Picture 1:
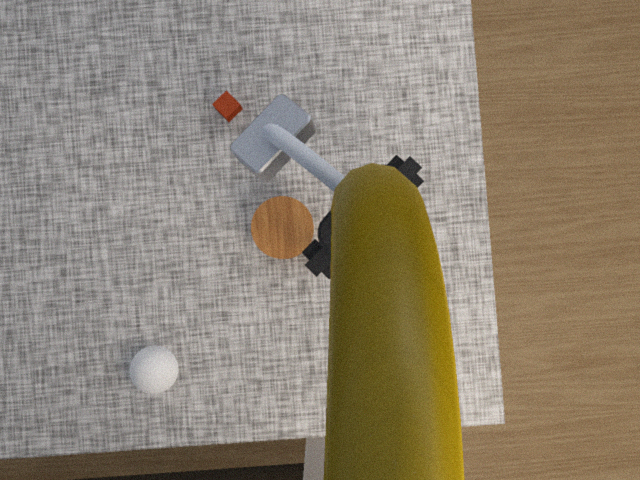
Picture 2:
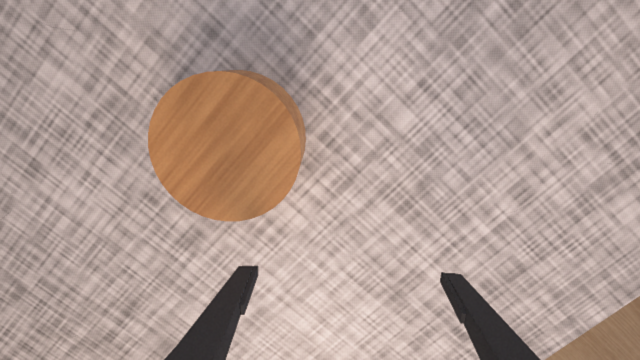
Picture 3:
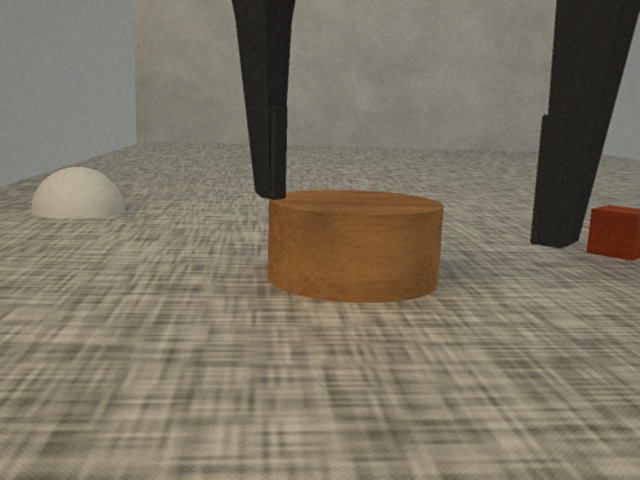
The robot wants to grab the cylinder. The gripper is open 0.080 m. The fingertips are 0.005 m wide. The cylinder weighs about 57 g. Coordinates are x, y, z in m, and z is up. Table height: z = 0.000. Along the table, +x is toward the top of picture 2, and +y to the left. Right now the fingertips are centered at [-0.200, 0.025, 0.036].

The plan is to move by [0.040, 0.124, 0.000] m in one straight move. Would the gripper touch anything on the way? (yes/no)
no
